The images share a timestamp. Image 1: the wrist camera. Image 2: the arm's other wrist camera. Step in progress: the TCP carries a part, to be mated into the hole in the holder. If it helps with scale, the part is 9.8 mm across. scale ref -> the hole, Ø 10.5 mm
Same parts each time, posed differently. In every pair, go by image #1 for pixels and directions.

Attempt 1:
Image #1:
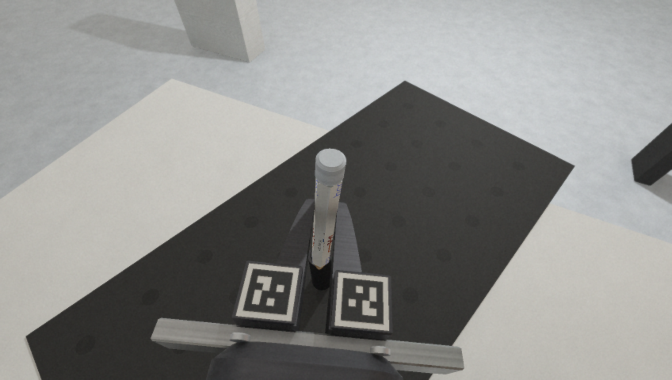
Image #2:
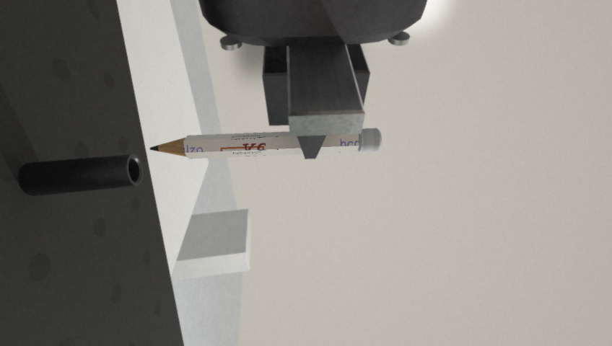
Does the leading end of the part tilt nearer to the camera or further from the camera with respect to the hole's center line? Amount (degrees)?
Further, 2 degrees
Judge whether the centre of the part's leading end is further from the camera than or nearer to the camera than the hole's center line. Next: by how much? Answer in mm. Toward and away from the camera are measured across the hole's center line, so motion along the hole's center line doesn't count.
Nearer, 14 mm
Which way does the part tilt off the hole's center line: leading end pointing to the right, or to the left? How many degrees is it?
Left, 5 degrees

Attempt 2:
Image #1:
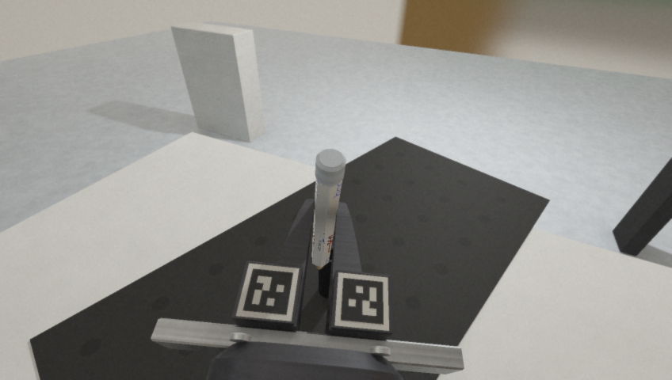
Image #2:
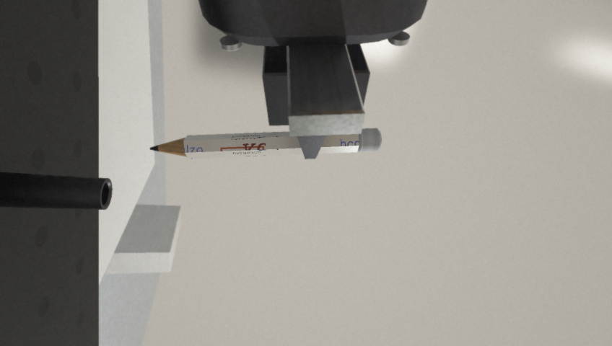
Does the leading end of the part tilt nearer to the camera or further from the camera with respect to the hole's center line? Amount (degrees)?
Further, 17 degrees
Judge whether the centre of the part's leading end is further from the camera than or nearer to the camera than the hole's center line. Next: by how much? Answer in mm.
Nearer, 30 mm
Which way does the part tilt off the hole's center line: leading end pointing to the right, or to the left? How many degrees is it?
Left, 3 degrees

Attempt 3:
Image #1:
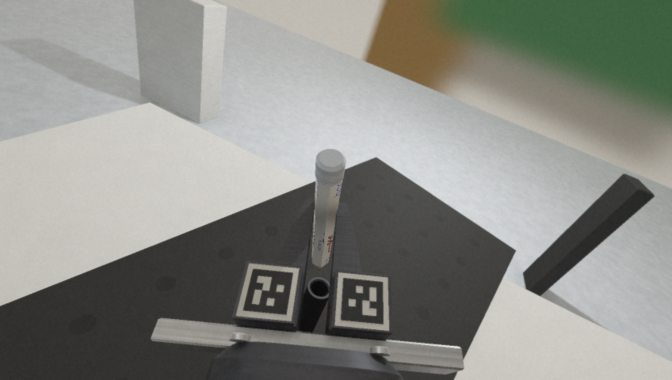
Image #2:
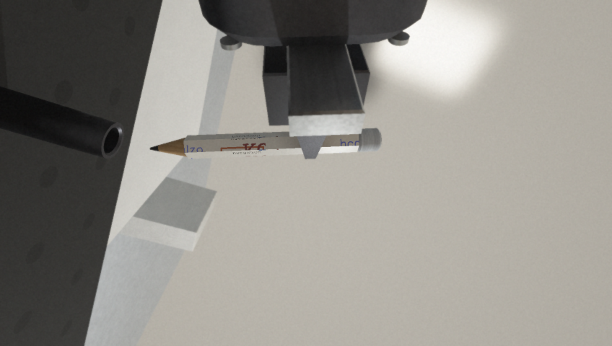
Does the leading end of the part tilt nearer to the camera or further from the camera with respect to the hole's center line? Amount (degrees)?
Further, 21 degrees
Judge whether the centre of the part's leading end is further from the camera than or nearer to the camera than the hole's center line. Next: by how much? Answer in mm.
Further, 2 mm
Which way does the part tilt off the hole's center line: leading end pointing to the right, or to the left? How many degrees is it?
Right, 5 degrees

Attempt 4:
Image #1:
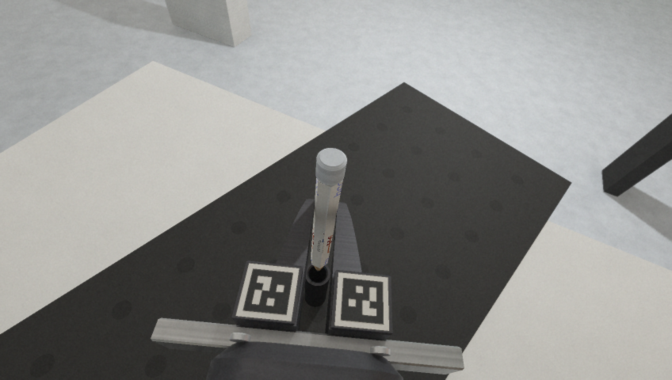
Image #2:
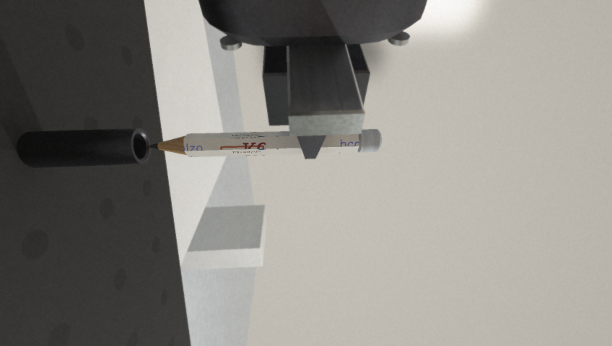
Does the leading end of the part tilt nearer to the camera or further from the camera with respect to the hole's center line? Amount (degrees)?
0 degrees
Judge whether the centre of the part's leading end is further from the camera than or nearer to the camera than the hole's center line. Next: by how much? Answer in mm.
0 mm
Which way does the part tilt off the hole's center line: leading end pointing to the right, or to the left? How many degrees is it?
0 degrees

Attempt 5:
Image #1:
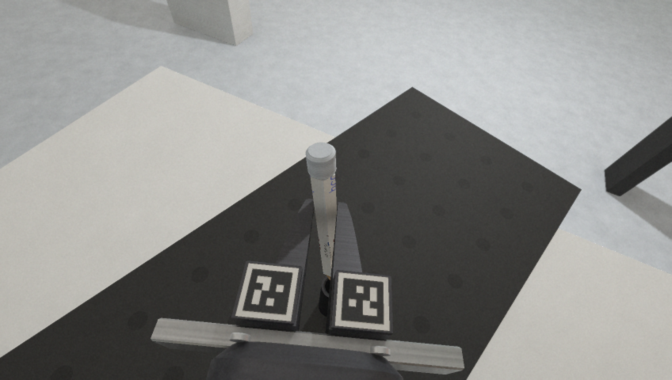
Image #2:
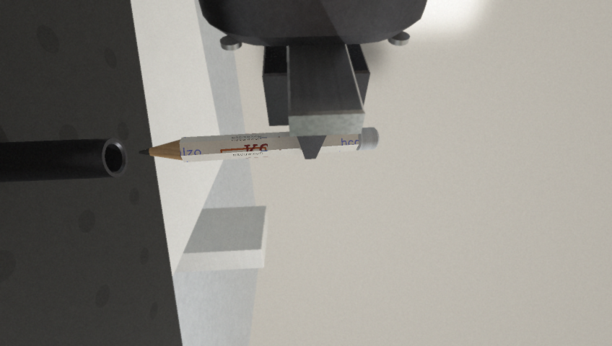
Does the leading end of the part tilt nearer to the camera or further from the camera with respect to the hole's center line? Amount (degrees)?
Nearer, 5 degrees
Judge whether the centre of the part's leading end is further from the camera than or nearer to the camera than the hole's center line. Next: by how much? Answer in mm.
Nearer, 1 mm
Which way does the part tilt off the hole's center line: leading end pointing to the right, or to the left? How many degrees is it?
Right, 8 degrees
